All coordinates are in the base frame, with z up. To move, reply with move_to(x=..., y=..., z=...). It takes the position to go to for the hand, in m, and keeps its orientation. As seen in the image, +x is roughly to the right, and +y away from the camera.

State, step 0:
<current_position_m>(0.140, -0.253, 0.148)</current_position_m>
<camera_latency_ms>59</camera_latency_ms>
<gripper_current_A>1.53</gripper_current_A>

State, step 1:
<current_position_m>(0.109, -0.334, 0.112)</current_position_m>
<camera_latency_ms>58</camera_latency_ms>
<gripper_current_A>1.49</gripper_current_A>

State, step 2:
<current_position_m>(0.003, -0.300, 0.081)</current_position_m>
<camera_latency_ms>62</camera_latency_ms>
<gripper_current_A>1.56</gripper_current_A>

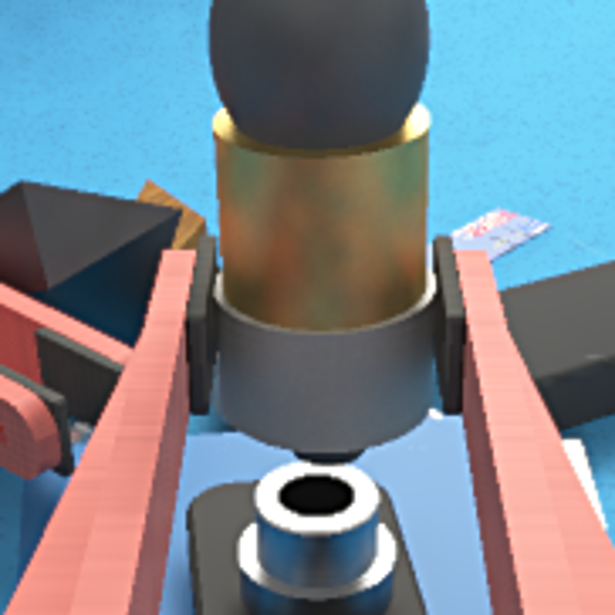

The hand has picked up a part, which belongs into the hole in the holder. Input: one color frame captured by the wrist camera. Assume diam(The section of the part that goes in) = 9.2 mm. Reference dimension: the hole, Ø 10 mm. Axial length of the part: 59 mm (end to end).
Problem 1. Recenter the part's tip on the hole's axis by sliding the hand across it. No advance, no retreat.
move_to(x=0.002, y=-0.299, z=0.081)
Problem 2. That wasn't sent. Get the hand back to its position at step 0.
move_to(x=0.140, y=-0.253, z=0.148)
